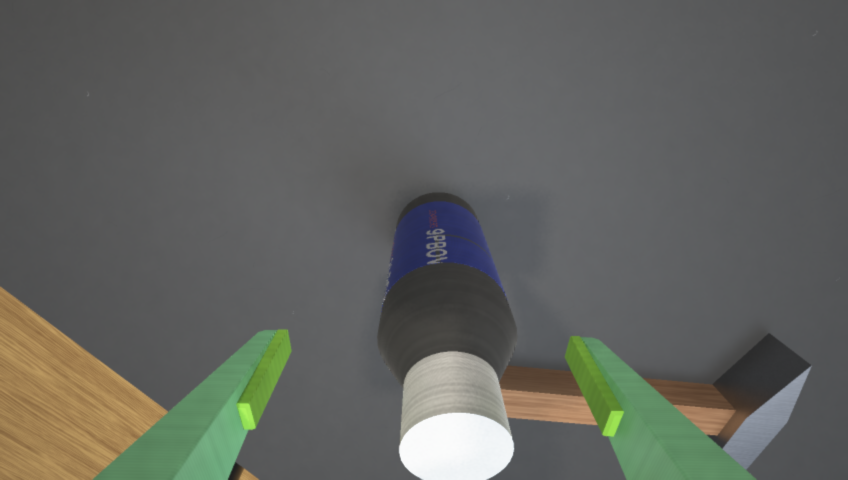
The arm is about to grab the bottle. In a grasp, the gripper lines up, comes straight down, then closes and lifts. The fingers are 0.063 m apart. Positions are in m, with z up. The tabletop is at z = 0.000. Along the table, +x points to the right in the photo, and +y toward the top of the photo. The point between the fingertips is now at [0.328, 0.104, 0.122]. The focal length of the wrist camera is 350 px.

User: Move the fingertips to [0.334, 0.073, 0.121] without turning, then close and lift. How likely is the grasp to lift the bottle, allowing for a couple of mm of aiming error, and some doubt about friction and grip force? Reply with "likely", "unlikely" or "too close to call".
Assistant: likely
